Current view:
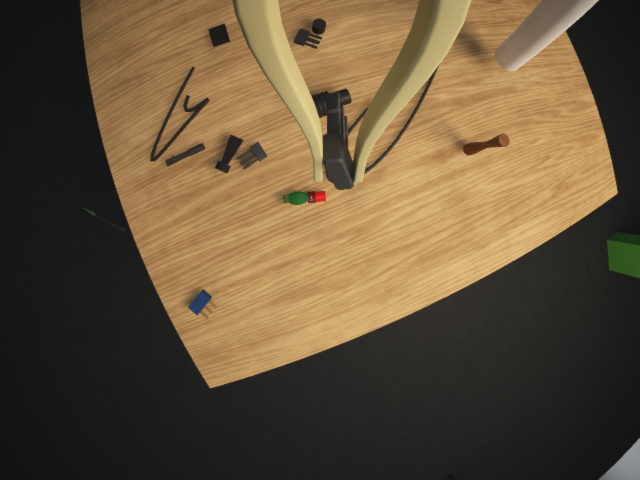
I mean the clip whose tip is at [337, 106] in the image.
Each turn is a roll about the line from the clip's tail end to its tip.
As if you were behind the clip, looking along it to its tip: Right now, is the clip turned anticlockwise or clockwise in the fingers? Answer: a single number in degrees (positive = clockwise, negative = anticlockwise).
-16

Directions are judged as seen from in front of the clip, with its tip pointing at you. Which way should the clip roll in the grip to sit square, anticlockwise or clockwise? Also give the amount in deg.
Anticlockwise, 16°

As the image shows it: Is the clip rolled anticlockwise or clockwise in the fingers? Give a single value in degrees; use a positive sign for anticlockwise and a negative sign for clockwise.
16
